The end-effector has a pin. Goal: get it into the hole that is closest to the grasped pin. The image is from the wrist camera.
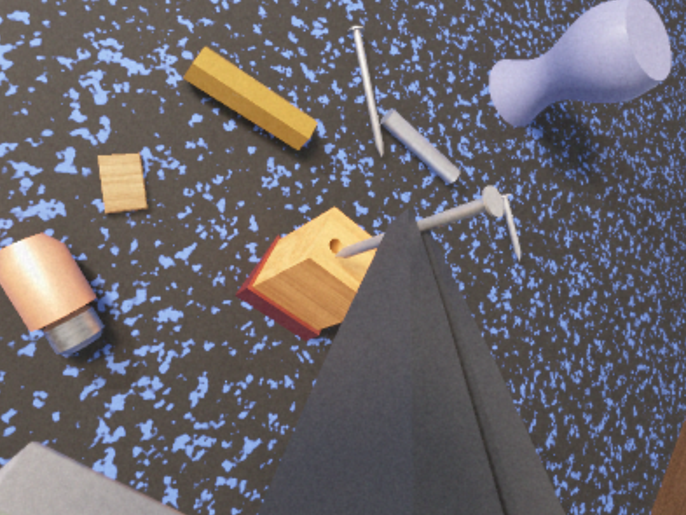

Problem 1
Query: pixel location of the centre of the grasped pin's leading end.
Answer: (335, 256)

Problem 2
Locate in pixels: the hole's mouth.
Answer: (336, 246)

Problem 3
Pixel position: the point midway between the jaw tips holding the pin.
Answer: (408, 223)

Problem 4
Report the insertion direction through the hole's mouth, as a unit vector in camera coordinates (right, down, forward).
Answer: [-0.69, 0.40, 0.60]

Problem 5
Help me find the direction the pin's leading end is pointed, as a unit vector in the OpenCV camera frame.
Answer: [-0.73, 0.33, 0.60]

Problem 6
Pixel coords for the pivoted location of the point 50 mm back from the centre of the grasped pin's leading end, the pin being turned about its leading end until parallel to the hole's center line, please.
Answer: (419, 216)

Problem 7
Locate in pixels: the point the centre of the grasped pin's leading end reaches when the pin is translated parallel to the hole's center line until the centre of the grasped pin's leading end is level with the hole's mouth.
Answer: (330, 258)

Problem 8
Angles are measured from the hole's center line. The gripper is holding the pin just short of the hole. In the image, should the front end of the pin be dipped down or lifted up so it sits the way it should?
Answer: down

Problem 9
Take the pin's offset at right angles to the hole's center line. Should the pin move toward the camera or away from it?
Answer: away

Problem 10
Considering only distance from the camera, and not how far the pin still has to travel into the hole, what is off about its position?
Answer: It is too close to the camera
